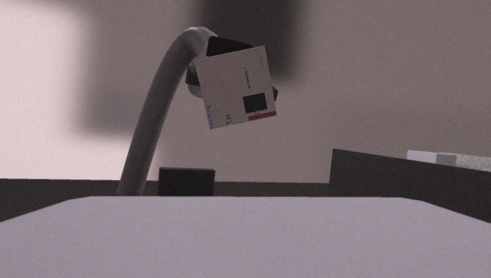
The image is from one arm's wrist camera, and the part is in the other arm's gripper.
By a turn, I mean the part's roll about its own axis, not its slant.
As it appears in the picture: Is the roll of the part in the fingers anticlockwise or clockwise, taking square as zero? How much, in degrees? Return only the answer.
anticlockwise, 22.6 degrees
